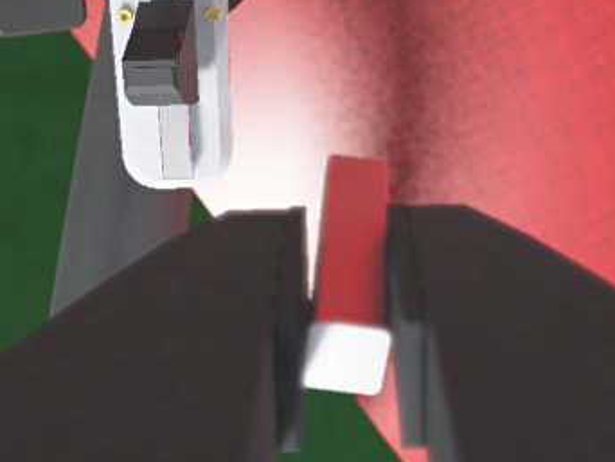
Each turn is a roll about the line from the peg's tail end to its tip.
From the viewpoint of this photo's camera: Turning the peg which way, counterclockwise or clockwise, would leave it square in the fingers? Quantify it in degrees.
Counterclockwise, 9.0°

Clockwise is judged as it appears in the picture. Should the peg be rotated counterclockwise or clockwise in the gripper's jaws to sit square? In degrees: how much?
Counterclockwise, 9.0°

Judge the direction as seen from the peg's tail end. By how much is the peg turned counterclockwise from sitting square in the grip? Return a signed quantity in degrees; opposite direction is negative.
-9.0

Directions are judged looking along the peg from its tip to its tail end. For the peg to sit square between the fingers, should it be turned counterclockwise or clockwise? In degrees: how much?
Clockwise, 9.0°
